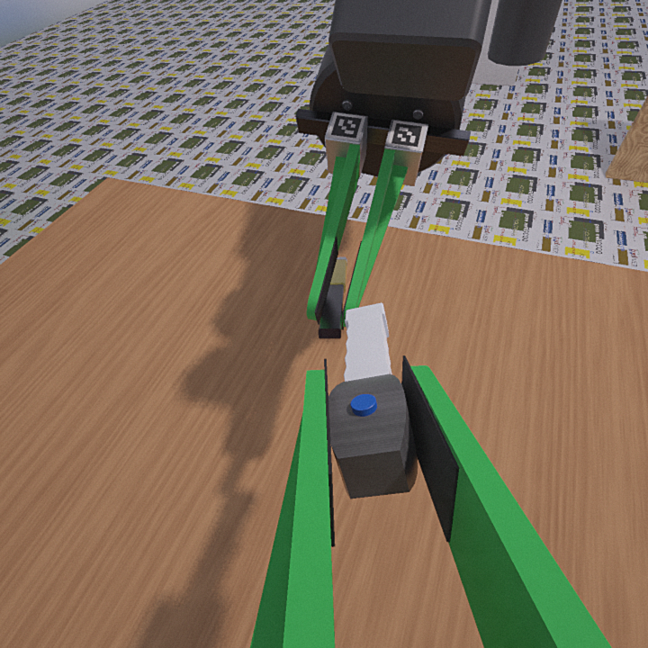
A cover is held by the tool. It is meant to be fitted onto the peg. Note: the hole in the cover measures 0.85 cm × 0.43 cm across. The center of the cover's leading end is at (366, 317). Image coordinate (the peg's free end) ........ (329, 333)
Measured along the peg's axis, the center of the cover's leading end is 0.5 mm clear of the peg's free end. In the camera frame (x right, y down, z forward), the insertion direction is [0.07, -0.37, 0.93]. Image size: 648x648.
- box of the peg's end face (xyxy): [318, 328, 341, 339]
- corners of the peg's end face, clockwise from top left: (318, 328), (341, 328), (341, 338), (318, 339)
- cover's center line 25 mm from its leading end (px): (368, 352)
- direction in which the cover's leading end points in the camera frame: [0.08, -0.42, 0.90]
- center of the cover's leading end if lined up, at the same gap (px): (329, 334)
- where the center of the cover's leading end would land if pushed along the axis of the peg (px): (366, 317)
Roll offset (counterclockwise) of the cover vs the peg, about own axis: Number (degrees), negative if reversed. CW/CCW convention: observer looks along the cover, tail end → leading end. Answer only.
12.3
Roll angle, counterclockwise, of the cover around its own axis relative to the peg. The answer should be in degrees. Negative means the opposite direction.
12.3
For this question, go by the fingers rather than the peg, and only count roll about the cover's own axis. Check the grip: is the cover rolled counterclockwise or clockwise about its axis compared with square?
counterclockwise
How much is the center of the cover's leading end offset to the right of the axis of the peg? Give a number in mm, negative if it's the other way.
12.9
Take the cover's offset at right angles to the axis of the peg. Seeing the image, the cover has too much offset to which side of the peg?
The right
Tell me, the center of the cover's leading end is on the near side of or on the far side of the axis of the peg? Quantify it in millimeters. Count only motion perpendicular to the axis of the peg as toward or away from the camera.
near side, 6.7 mm
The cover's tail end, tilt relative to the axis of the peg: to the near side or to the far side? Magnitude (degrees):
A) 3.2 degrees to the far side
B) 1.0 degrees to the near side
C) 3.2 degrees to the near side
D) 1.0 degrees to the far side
A
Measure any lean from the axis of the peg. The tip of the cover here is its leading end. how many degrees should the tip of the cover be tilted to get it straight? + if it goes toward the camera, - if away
-3.2°
